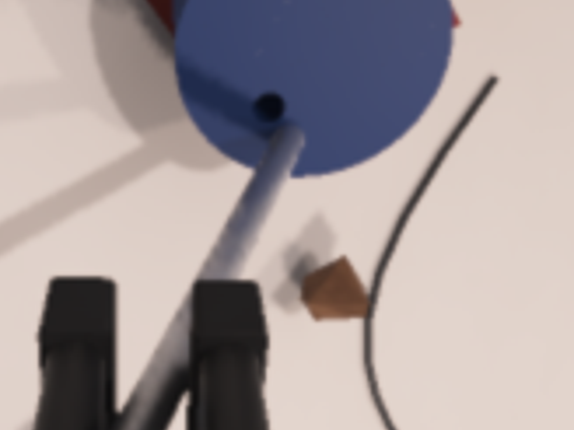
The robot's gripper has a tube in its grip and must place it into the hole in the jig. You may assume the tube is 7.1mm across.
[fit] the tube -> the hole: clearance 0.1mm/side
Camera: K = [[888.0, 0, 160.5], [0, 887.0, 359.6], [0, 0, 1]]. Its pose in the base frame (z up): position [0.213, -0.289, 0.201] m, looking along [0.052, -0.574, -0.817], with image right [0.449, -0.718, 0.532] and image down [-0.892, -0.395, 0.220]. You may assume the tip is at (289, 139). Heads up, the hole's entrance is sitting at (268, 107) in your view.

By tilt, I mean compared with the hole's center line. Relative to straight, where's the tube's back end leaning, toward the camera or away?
It's leaning toward the camera.

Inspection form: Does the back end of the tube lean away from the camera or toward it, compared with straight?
The back end leans 11° toward the camera.

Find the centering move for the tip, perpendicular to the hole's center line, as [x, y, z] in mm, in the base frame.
[2.1, 8.6, 0.0]

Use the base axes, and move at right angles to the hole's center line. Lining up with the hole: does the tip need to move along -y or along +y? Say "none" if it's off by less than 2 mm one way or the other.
+y

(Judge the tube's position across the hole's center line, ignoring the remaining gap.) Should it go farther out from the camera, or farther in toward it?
Farther in toward the camera, 8.2 mm.

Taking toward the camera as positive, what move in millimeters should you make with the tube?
8.2 mm

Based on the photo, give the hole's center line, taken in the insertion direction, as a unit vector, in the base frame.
[0.65, -0.16, -0.75]

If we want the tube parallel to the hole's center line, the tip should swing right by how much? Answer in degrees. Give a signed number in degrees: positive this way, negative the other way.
-15

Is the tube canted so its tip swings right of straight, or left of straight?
Right

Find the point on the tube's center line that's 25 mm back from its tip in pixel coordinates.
(266, 183)

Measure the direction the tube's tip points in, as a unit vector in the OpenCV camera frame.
[0.30, -0.56, 0.77]

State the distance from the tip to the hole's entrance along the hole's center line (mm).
1.3

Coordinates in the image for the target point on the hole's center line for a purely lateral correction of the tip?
(269, 110)

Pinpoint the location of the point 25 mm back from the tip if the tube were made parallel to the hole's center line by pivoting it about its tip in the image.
(301, 198)

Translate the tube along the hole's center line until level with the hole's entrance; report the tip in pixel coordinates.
(288, 136)
